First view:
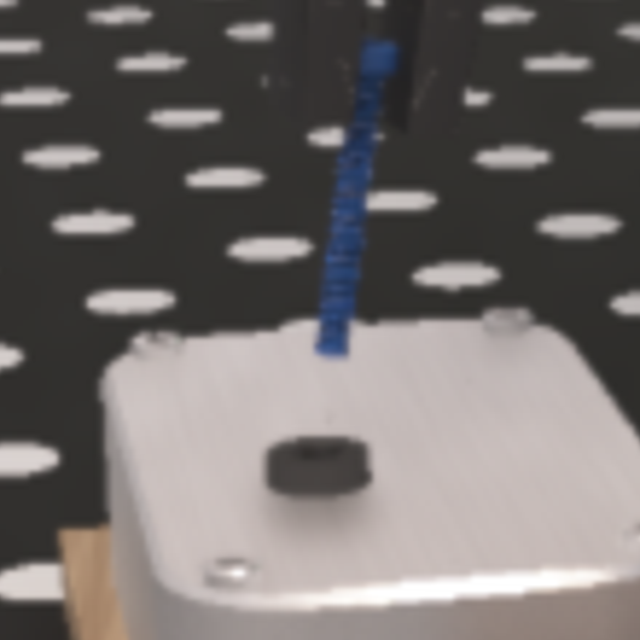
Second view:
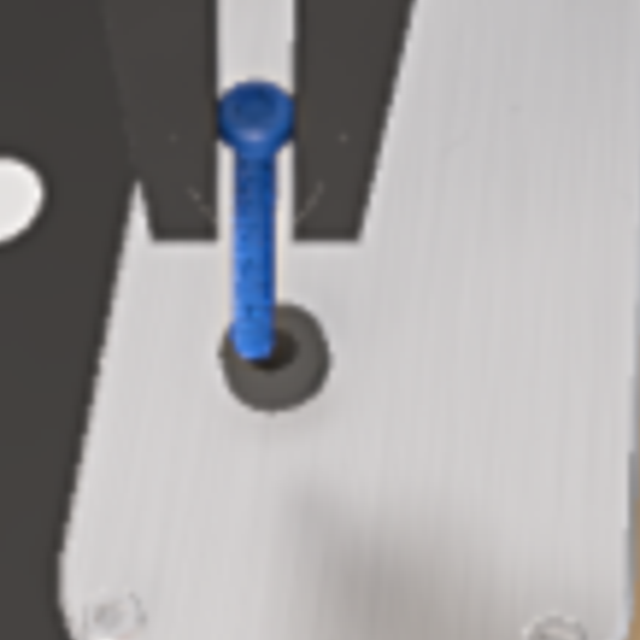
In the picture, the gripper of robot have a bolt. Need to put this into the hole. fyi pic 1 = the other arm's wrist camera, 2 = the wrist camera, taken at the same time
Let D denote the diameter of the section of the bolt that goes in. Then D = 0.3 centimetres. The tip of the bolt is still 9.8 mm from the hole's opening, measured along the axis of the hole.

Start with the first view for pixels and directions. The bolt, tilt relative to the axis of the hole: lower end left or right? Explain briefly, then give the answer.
Lower end at (331, 354)
20 mm back along its center line: (362, 112)
If it were straight, that would be at (322, 113)
The difference has a component of 40.1 px right
At about 12.52 px/mm, that's 40.1 / 12.52 = 3.2 mm
Its back end leans asin(3.2 / 20) = 9° that way, so its lower end points left
=> left

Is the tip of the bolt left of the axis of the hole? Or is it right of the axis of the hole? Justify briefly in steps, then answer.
Lower end at (331, 354), hole at (317, 451)
Gap along the axis ≈ 9.8 mm
Pushed straight in, it lands at (335, 469)
Its miss has a component of 17.4 px right
Scale that way ≈ 12.17 px/mm
Offset = 17.4 / 12.17 = 1.4 mm
=> right

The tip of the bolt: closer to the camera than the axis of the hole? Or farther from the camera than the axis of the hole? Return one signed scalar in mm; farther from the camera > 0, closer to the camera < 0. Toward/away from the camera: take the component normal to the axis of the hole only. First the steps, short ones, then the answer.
The first view: lower end at (331, 354), hole at (317, 451)
The second view: lower end at (253, 341), hole at (272, 348)
Let g be the gap along the axis, d the offset away from the first view's camera, and s the offset to the right in the first view
s ≈ 1.4 mm
In the first view it looks 7.8 mm out along the axis: 0.95 g + 0.3 d = 7.8
In the second view it looks 0.8 mm out along the axis: 0.54 g + 0.74 d - 0.4 s = 0.8
Solving: g = 9.9 mm, d = -5.4 mm
=> -5.4

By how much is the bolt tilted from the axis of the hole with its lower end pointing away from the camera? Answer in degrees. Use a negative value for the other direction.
-4

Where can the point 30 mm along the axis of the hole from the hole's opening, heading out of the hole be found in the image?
(303, 98)

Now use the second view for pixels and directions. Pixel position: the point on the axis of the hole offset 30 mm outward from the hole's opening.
(200, 105)

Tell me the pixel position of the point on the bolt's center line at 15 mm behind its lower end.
(254, 216)

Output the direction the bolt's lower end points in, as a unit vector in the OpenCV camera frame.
[0.00, 0.48, 0.88]

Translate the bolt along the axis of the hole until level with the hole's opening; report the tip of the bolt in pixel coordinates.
(273, 407)
